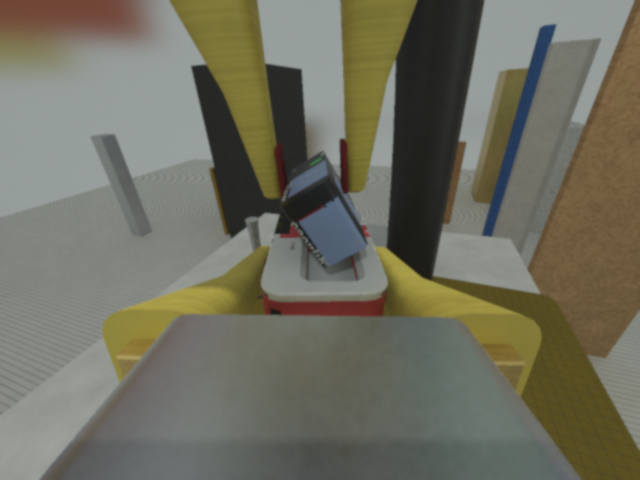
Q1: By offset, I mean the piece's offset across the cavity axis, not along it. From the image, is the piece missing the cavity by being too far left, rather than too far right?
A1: No

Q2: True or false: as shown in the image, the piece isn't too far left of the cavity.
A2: True

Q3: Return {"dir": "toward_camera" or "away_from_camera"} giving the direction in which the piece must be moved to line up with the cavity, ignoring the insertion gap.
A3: {"dir": "toward_camera"}

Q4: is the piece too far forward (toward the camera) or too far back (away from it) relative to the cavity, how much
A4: too far back, 3 mm

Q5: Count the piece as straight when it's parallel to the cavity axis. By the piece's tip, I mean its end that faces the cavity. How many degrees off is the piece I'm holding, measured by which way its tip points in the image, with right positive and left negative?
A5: 31°

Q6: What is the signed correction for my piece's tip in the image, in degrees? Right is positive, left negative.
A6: -31°

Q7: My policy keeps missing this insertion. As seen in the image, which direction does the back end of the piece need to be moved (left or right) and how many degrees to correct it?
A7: Right, 31 degrees
